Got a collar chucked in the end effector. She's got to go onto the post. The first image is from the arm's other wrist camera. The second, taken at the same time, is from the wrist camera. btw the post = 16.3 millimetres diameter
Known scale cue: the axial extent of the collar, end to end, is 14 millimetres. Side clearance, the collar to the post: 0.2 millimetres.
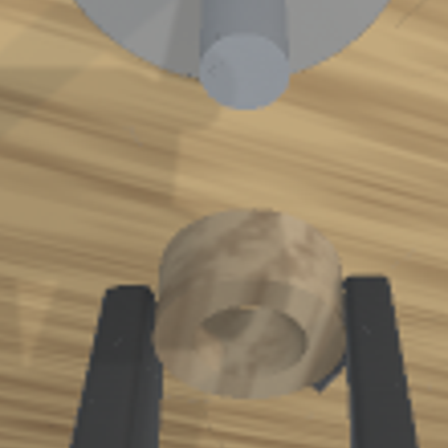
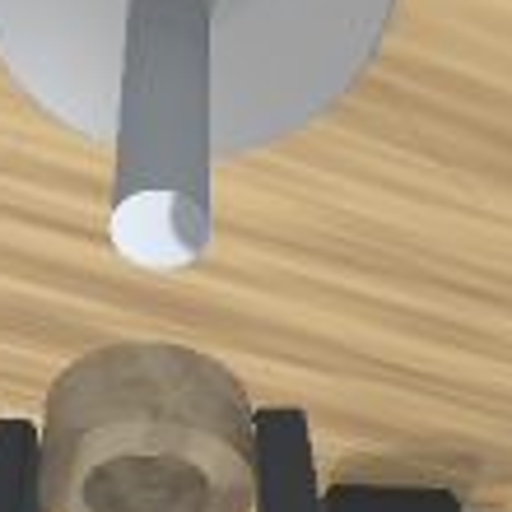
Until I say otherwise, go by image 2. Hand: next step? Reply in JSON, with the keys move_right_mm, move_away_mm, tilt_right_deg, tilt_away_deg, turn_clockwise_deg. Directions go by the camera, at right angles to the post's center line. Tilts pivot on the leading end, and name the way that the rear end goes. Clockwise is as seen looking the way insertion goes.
{"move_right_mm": 0.7, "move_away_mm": 5.0, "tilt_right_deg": -1, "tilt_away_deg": 1, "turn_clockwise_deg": 0}
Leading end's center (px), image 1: [251, 273]
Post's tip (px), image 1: [244, 73]
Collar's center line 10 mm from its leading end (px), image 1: [250, 323]
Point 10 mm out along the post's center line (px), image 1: [245, 107]
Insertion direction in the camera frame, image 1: [-0.06, -0.76, 0.65]
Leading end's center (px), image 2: [148, 413]
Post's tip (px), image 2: [160, 230]
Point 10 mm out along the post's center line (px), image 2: [158, 271]
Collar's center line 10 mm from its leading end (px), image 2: [147, 470]
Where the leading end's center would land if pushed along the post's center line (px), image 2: [156, 205]
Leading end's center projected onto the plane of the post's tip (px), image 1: [248, 96]

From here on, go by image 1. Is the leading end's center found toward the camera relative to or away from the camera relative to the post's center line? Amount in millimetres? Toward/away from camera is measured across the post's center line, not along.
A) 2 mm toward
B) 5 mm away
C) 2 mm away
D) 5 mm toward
B

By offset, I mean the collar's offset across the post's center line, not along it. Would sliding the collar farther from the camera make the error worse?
Yes
